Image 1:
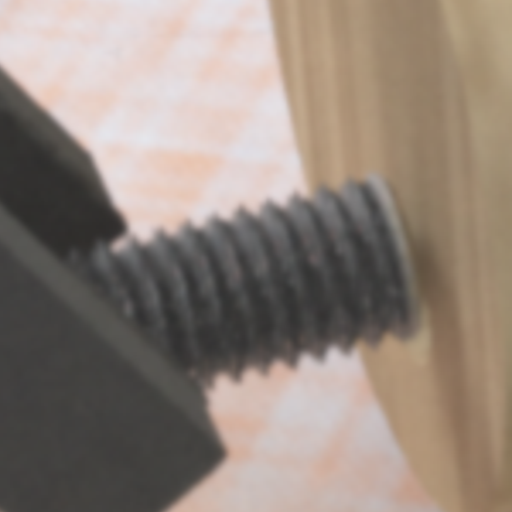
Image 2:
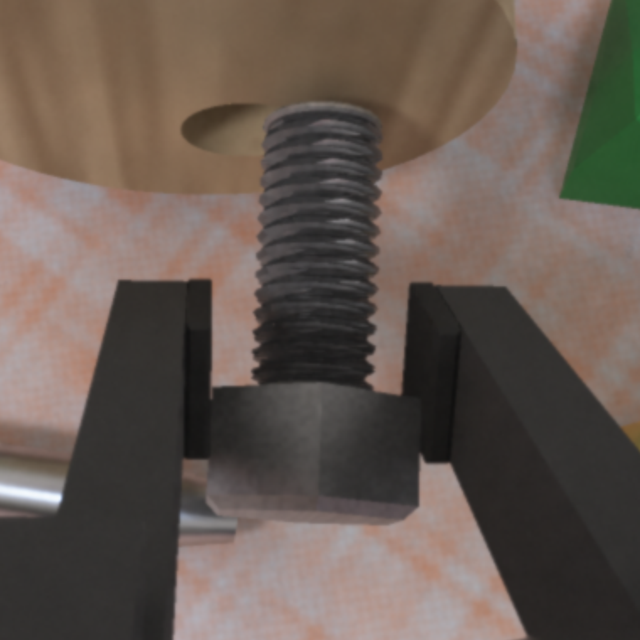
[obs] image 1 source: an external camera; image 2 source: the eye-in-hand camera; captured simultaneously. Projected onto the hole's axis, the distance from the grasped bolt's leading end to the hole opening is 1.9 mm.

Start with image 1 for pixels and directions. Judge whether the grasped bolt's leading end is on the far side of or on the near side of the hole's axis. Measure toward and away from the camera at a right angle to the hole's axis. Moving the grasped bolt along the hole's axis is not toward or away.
near side
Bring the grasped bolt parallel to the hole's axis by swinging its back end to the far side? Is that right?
no
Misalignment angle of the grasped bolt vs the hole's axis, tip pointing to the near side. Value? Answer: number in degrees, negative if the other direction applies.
4
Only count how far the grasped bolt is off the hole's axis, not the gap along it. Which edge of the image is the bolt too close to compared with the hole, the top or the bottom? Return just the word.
top
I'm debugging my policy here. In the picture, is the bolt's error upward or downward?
Upward
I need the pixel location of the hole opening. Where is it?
[399, 269]
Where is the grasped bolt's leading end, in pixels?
[398, 254]
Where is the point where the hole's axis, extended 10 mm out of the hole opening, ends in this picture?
[262, 302]
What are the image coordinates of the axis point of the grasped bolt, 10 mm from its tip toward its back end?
[256, 290]
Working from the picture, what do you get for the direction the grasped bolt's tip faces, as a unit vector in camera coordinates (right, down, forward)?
[0.96, -0.21, 0.18]
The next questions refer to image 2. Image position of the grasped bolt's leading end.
[322, 122]
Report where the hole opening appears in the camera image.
[244, 131]
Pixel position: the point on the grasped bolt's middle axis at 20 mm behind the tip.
[314, 320]
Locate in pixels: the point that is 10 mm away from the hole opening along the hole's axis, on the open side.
[244, 221]
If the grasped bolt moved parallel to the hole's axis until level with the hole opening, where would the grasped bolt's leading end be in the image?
[322, 104]
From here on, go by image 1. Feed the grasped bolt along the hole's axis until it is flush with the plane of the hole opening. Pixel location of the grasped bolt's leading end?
[425, 247]
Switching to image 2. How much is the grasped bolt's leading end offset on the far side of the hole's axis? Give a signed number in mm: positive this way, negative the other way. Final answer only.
-6.2
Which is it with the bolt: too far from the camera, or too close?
Too close to the camera, 6.2 mm.
